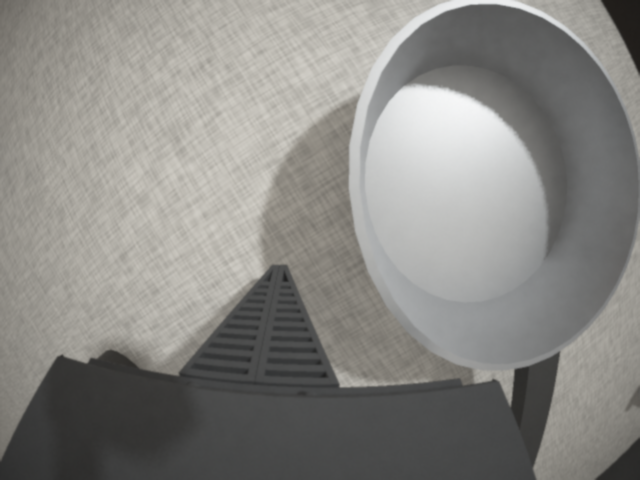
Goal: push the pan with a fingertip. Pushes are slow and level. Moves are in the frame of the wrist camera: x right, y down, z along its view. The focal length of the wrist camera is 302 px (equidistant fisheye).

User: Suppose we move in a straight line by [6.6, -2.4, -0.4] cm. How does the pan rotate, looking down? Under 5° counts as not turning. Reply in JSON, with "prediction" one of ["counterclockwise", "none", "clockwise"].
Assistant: {"prediction": "none"}

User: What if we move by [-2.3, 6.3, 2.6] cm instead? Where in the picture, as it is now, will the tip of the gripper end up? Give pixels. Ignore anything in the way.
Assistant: [252, 371]

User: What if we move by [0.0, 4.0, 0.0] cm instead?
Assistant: [282, 353]

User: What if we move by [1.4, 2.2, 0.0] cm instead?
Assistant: [309, 320]

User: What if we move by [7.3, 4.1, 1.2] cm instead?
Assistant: [415, 345]

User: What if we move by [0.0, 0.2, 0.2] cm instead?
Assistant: [281, 279]

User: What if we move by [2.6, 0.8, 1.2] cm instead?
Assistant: [332, 288]
